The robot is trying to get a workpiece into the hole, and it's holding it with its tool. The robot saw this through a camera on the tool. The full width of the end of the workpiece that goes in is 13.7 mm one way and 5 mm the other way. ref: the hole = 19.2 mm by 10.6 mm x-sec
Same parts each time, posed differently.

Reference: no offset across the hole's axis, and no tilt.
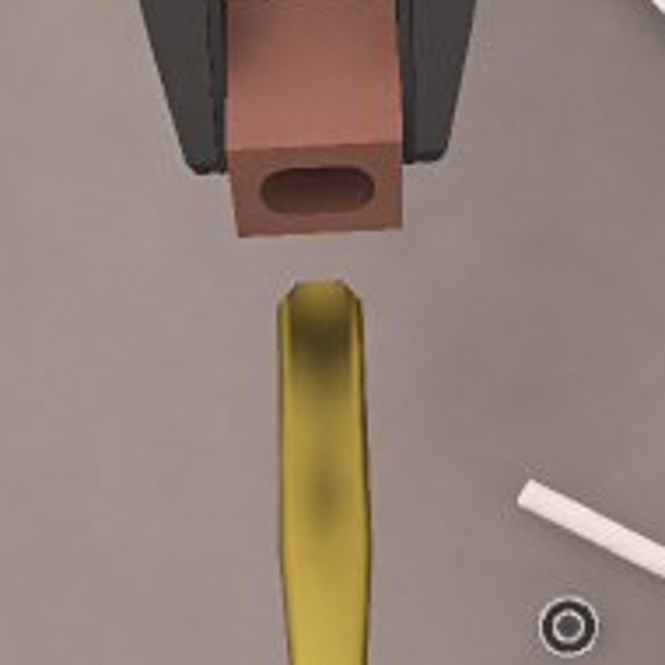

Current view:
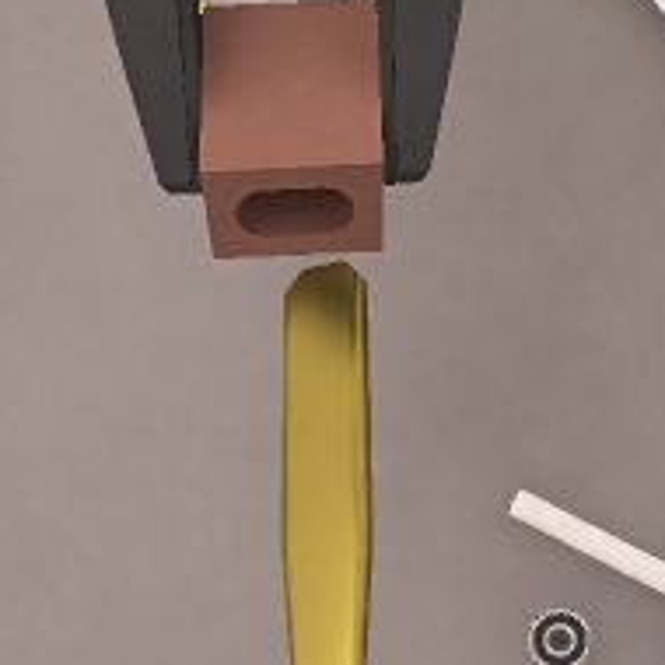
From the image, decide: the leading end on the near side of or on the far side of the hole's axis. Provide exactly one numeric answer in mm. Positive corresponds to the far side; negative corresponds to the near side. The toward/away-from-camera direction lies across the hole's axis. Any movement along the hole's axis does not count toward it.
0.6
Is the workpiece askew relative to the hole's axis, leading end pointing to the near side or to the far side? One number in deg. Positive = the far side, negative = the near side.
-2
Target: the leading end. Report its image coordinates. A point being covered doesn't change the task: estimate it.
(325, 270)
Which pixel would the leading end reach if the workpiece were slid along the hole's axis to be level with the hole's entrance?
(323, 215)
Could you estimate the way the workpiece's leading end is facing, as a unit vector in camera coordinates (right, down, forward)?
[0.00, -0.92, 0.39]
